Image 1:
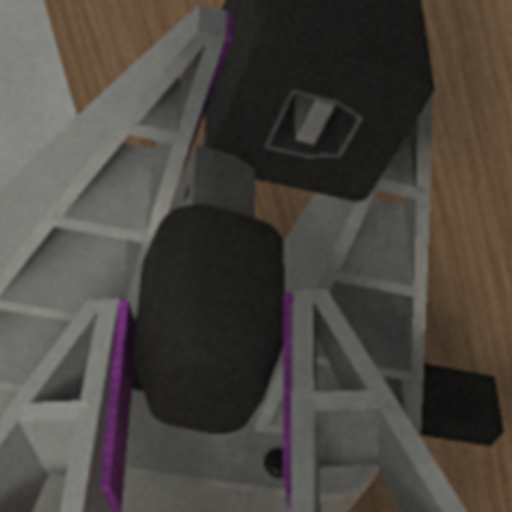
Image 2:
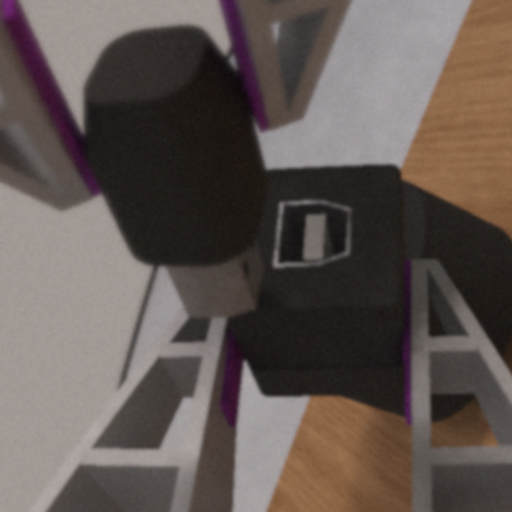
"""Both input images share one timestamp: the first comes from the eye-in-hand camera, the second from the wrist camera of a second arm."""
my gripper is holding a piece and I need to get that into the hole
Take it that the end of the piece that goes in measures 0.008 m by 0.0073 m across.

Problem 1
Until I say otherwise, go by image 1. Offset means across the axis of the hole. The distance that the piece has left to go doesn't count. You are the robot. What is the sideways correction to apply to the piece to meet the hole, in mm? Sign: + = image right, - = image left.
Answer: +10.9 mm
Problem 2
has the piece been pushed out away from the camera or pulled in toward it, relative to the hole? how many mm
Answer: pushed out away from the camera, 5.8 mm
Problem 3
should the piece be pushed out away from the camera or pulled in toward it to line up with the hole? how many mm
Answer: pulled in toward the camera, 5.8 mm
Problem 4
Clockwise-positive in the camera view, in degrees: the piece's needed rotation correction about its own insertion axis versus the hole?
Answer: -4°
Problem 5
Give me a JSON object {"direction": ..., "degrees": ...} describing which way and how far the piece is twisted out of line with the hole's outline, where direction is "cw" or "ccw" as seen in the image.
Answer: {"direction": "cw", "degrees": 4}
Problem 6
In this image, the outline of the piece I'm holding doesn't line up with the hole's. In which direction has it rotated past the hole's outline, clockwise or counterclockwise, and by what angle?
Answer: Clockwise, 4°.
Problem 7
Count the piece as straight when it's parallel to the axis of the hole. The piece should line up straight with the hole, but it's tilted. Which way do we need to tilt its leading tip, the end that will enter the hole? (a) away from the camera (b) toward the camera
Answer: b
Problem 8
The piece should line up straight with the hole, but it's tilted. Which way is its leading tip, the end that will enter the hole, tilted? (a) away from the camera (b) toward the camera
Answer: a
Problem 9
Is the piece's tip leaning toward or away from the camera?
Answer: It's leaning away from the camera.
